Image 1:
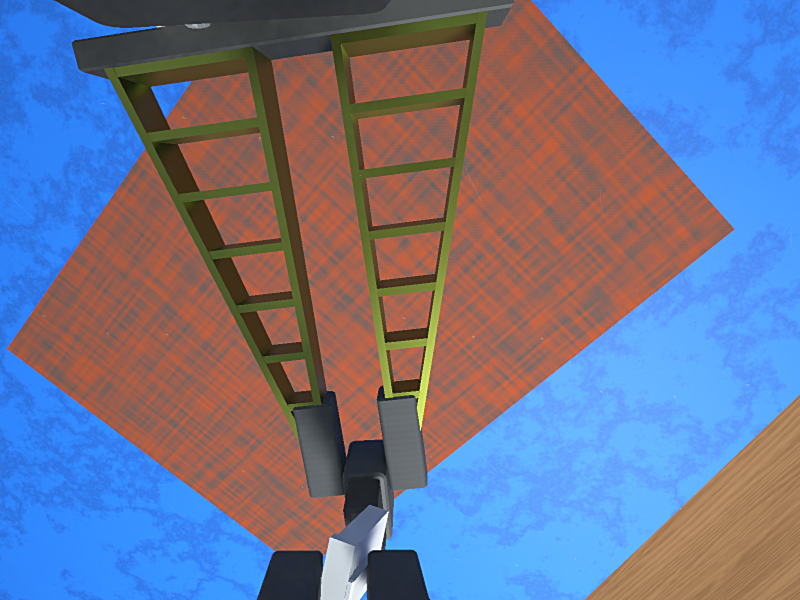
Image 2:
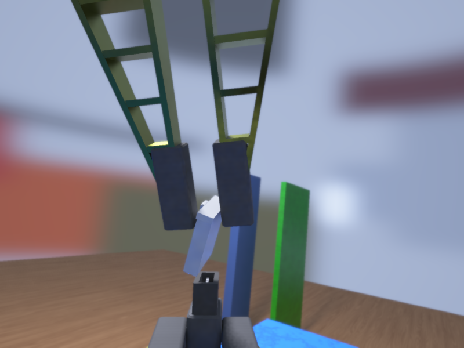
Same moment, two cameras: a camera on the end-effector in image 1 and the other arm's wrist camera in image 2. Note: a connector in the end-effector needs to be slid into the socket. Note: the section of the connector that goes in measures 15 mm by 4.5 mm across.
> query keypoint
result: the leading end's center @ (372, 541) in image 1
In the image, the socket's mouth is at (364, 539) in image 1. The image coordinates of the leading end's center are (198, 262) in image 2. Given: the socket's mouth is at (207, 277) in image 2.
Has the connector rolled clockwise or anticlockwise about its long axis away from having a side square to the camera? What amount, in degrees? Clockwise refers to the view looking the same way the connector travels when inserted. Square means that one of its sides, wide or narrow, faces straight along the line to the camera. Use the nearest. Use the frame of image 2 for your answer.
12 deg clockwise
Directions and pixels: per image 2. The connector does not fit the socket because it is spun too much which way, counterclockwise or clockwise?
clockwise
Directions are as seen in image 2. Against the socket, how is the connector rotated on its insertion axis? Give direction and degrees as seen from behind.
Clockwise 13°
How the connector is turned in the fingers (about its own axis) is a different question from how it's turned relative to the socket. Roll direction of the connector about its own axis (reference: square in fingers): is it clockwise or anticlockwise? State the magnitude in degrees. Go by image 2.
10 deg clockwise
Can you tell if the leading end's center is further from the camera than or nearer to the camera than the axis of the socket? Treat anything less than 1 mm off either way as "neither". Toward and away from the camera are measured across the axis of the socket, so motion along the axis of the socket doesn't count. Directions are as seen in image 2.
Nearer
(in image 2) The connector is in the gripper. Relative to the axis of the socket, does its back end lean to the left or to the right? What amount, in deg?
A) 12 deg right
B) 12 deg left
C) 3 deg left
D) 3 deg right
A
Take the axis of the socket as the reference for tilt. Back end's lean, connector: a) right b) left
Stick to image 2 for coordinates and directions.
a
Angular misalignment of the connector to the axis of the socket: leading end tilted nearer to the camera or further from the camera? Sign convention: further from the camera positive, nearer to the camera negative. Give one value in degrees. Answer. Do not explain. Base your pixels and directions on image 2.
26
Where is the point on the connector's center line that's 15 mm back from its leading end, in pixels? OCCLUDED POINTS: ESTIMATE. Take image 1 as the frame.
(346, 571)
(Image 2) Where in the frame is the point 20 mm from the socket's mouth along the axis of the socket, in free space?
(209, 218)
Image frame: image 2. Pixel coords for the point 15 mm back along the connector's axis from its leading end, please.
(209, 222)
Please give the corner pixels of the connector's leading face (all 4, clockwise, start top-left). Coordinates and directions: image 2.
(200, 249), (211, 254), (196, 277), (182, 271)
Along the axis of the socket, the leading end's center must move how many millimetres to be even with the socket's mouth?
6 mm
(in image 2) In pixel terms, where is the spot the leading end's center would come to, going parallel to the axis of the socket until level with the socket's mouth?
(197, 280)
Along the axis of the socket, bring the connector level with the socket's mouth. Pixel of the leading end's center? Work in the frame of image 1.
(374, 521)
